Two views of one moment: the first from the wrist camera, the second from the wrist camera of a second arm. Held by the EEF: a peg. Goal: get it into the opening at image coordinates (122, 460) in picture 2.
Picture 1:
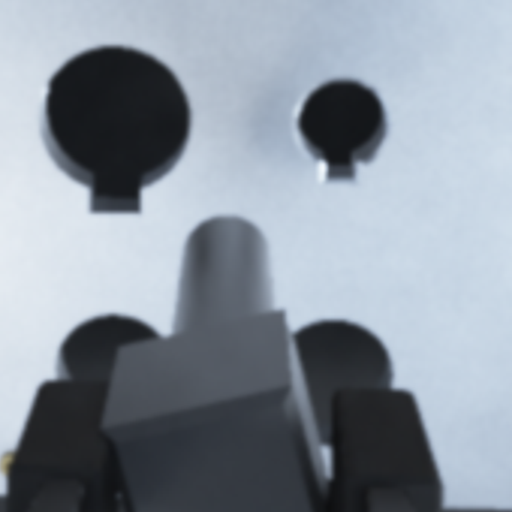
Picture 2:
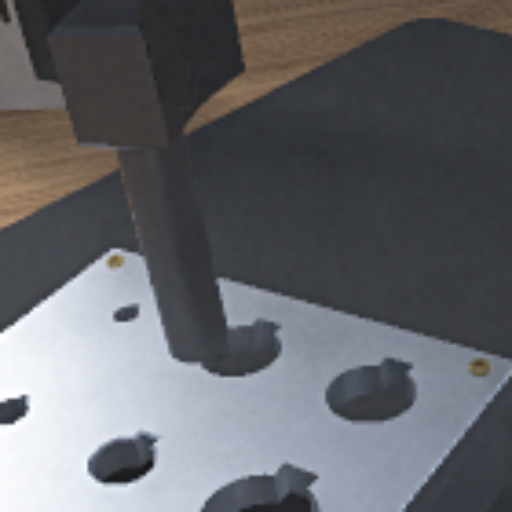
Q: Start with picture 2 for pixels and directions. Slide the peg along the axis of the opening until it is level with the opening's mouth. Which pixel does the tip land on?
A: [221, 452]
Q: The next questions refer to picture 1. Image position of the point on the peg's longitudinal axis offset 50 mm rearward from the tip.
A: [222, 439]
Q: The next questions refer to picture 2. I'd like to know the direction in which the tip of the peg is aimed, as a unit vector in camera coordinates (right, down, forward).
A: [0.19, 0.79, 0.59]
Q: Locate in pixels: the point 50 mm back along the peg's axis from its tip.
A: [133, 77]
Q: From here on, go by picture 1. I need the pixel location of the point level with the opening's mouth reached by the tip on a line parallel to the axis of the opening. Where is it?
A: [227, 194]
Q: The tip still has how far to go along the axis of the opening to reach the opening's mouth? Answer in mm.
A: 25.0 mm
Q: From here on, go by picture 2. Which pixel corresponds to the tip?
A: [199, 342]
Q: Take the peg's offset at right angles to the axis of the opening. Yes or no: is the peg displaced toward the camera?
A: Yes
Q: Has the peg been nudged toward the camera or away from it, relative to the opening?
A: Toward it
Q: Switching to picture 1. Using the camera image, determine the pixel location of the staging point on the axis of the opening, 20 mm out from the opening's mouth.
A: [355, 167]
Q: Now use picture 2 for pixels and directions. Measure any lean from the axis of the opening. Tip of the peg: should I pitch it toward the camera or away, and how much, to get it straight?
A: Toward, 2°
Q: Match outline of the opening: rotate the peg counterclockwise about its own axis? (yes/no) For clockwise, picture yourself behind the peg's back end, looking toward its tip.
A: no
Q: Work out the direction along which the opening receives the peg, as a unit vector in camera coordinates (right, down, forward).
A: [0.16, 0.81, 0.56]
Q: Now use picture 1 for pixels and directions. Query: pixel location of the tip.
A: [226, 258]
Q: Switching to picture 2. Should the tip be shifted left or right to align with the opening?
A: left
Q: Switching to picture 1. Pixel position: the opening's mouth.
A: [342, 124]
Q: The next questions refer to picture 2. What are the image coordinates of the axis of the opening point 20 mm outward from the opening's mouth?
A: [100, 374]
